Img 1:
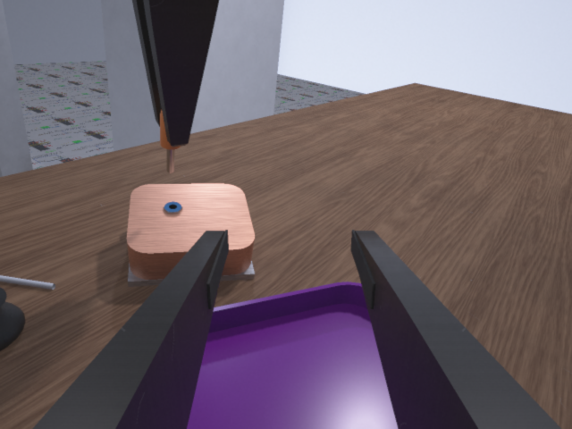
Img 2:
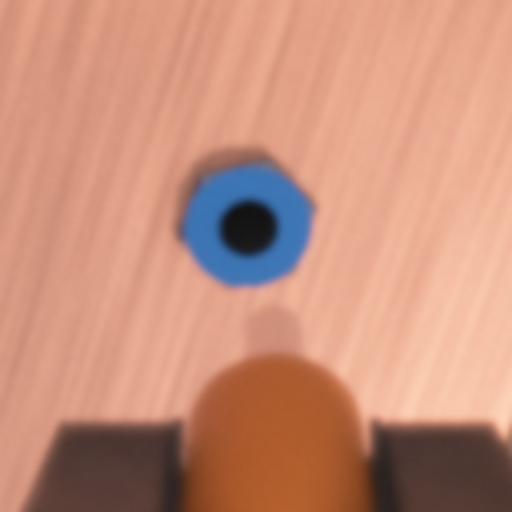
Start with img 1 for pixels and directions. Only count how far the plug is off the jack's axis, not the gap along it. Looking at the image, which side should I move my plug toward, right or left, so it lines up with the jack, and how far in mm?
Right, 1.0 mm

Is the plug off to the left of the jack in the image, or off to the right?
It's off to the left.

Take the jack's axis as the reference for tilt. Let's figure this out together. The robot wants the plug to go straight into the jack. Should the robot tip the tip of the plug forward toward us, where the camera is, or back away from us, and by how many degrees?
Forward toward us, 4 degrees.

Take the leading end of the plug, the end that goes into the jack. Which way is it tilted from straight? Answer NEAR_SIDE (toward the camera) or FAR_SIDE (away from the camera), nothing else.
FAR_SIDE

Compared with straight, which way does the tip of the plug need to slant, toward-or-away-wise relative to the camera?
Toward the camera
